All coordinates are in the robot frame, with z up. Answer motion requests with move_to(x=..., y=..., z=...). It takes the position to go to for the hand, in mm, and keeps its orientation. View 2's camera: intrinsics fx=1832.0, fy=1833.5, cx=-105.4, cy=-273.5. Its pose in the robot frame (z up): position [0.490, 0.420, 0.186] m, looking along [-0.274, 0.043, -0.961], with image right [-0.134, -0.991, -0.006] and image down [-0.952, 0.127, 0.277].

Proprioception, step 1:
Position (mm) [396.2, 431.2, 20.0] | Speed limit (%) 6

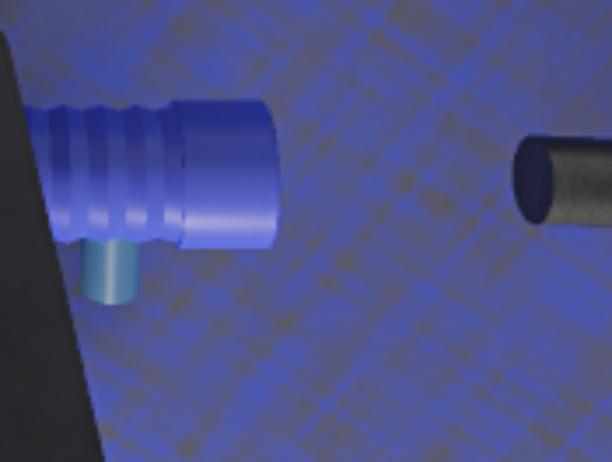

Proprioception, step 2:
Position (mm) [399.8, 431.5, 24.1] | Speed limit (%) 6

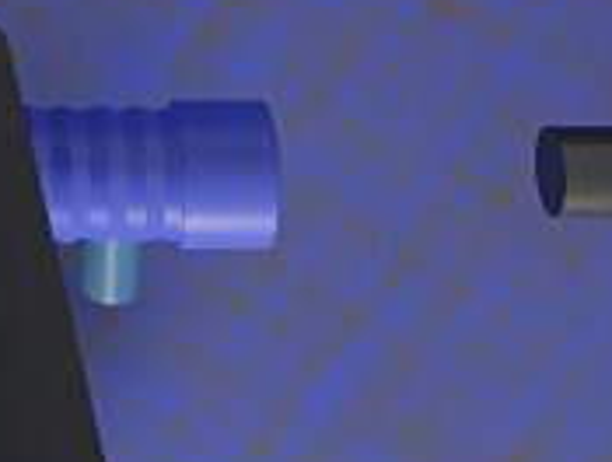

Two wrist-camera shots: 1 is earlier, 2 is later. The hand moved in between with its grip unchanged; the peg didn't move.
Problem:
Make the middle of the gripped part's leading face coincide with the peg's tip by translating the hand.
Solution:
move_to(x=396.5, y=404.3, z=24.1)
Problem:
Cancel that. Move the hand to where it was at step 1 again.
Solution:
move_to(x=396.2, y=431.2, z=20.0)
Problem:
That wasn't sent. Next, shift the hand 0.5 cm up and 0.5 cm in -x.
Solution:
move_to(x=394.8, y=431.5, z=29.1)
